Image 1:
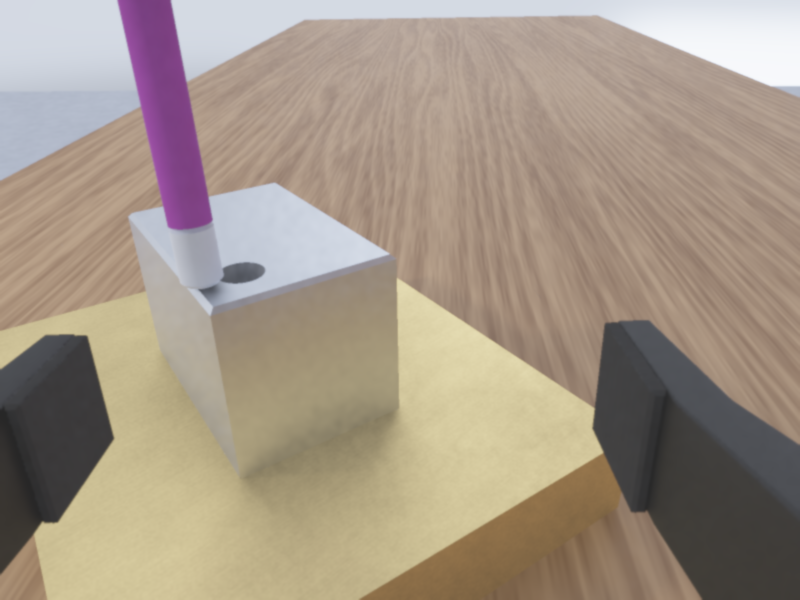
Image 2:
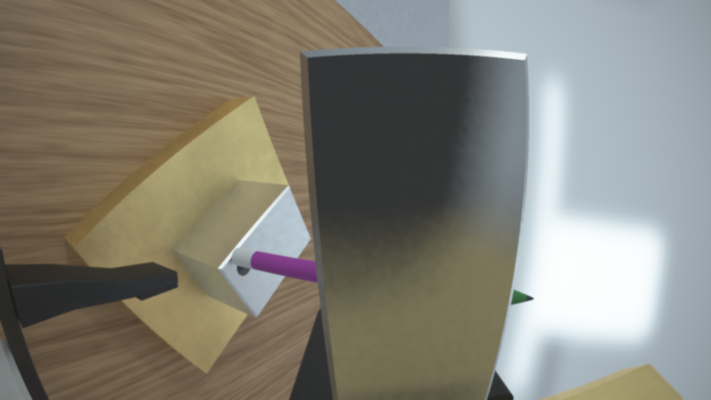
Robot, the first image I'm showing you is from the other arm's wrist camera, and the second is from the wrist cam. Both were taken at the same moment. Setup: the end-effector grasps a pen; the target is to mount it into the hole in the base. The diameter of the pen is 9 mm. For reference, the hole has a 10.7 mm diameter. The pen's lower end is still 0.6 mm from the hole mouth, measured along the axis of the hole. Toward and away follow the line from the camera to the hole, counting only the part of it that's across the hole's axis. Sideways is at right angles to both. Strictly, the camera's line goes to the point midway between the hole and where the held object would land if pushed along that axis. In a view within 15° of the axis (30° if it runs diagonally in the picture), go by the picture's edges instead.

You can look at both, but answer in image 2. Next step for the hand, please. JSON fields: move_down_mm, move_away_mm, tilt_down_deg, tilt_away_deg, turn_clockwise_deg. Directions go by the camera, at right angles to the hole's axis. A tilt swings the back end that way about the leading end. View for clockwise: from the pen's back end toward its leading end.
{"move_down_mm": 3.7, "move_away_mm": 8.2, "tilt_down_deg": 4, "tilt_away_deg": -2, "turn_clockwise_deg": 0}

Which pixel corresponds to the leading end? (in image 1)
(202,282)

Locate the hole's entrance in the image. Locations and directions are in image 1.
(241,272)

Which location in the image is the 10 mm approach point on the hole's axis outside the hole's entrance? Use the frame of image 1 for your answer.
(234,230)

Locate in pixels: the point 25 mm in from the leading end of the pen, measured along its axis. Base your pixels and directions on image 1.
(178,166)

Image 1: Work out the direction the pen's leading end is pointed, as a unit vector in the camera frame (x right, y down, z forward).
[0.06, 0.91, 0.42]

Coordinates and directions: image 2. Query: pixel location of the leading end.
(236,256)

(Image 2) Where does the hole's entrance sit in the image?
(244,266)

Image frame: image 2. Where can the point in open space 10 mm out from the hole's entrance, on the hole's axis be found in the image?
(257,270)

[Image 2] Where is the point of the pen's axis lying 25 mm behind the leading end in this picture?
(275,264)

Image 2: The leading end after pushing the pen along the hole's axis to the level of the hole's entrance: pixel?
(235,255)

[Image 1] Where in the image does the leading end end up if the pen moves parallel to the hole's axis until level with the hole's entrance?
(203,285)
